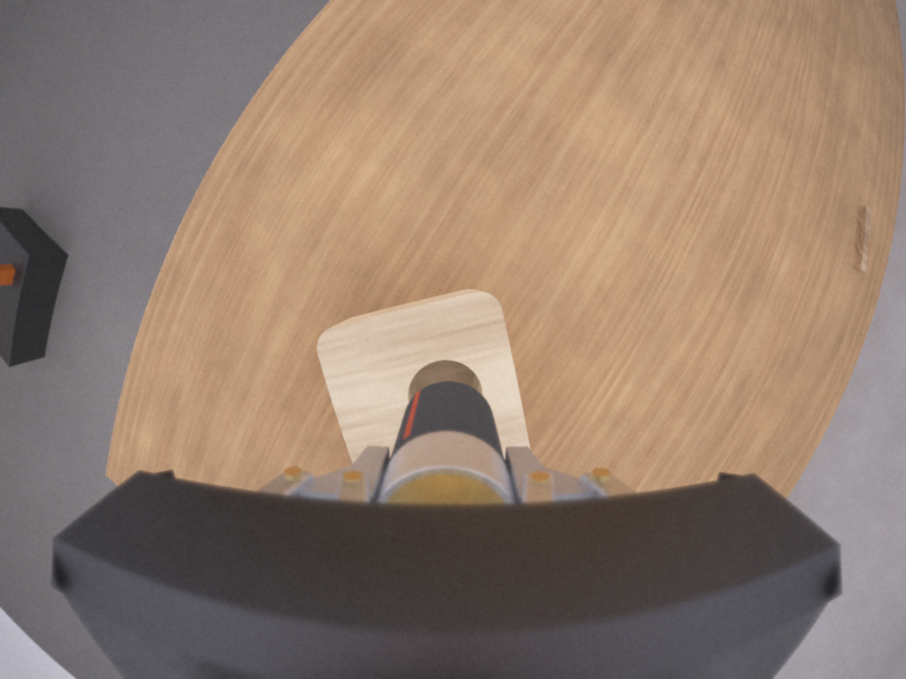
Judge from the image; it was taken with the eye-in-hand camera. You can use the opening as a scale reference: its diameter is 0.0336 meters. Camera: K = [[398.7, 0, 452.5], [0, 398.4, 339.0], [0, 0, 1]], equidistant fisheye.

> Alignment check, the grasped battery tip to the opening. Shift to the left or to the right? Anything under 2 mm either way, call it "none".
none

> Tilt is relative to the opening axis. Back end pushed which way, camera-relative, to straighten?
Toward the camera.

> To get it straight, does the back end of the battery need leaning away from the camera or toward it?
Toward the camera

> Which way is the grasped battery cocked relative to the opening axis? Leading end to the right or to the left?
Right

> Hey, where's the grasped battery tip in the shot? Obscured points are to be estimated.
(448, 423)

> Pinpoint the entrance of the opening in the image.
(445, 396)

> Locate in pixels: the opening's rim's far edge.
(449, 431)

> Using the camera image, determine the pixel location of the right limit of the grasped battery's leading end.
(493, 419)

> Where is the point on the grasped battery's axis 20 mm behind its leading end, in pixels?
(447, 448)

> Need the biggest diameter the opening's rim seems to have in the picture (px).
75

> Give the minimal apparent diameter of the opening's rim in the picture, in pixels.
71

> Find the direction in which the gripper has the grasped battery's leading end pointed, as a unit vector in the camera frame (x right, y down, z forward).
[0.00, -0.19, 0.98]

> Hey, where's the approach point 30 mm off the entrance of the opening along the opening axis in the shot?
(448, 420)

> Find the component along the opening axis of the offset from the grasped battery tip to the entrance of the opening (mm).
34.7

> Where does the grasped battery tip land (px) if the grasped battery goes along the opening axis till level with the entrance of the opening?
(445, 396)

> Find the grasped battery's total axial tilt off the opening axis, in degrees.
4
